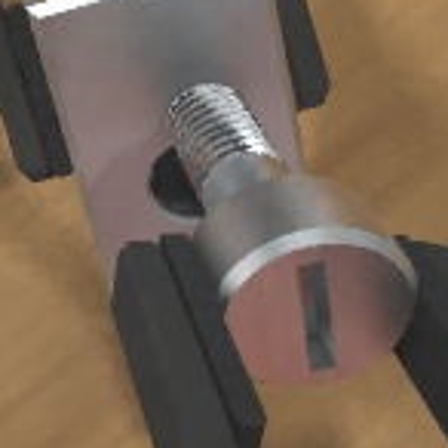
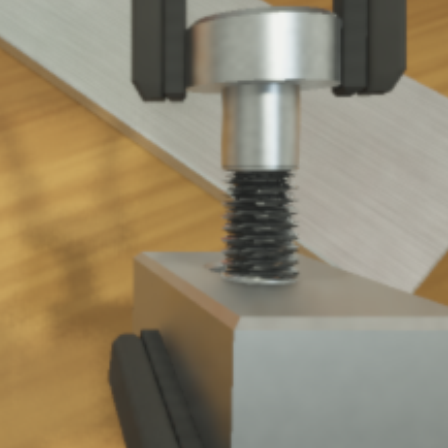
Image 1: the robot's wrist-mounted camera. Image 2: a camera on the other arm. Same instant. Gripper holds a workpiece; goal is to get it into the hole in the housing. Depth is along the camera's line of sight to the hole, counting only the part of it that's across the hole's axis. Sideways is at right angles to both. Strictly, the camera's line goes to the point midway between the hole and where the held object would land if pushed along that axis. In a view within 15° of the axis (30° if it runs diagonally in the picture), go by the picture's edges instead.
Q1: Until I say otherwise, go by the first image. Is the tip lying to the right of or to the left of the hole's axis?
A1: right

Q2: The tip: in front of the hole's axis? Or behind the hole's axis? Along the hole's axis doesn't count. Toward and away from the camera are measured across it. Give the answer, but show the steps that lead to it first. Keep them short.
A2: The first image: tip at (206, 116), hole at (199, 181)
The second image: tip at (259, 278), hole at (250, 268)
Let g be the gap along the axis, d the offset away from the first image's camera, and s the offset to the right in the first image
s ≈ 3.5 mm
In the first image it looks -5.3 mm out along the axis: 0.6 g + 0.8 d - 0.02 s = -5.3
In the second image it looks -1.0 mm out along the axis: 0.99 g + 0.14 d - 0.1 s = -1.0
Solving: g = 0.3 mm, d = -6.8 mm
Answer: in front

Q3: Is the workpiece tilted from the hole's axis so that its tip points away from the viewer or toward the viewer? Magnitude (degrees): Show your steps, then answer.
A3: If it were straight, the workpiece would be seen about 34° from end-on
It's seen about 36° from end-on
Its back end leans 36 - 34 = 2° away from the viewer, so its tip points toward the viewer
Answer: 2° toward

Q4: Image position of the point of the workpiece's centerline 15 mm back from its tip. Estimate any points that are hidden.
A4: (258, 212)

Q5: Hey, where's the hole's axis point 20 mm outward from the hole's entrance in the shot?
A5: (266, 317)

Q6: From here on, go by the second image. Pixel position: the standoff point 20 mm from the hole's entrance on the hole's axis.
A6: (254, 97)

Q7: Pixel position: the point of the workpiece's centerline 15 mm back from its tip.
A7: (259, 138)

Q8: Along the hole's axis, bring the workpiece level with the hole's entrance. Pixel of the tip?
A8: (259, 281)

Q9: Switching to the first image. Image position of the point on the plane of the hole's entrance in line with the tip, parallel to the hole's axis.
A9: (205, 115)
